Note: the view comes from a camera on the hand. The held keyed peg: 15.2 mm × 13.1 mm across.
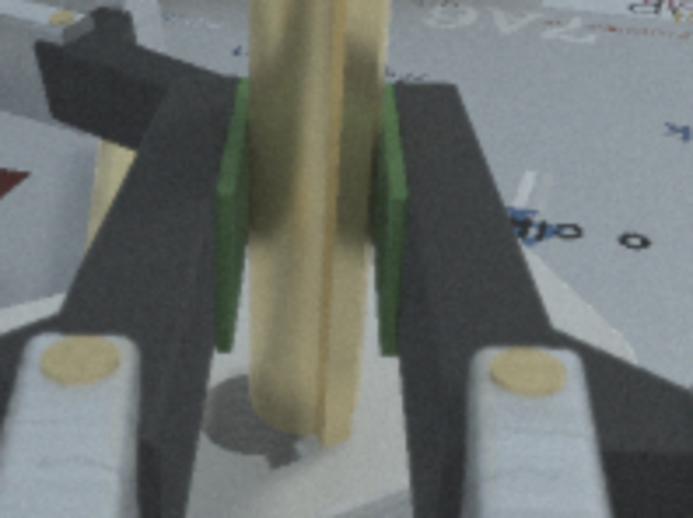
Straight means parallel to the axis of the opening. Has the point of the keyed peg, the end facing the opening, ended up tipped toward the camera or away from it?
Away from it

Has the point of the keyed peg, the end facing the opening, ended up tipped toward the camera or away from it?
Away from it

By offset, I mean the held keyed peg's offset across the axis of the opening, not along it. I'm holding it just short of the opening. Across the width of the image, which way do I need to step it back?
To the left.

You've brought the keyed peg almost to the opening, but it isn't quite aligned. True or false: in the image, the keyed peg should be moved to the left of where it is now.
True

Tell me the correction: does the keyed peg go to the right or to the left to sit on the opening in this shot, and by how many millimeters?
To the left, 5.6 millimeters

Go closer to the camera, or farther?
Closer.

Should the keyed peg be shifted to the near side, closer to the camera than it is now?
Yes

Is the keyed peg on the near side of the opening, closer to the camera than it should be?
No
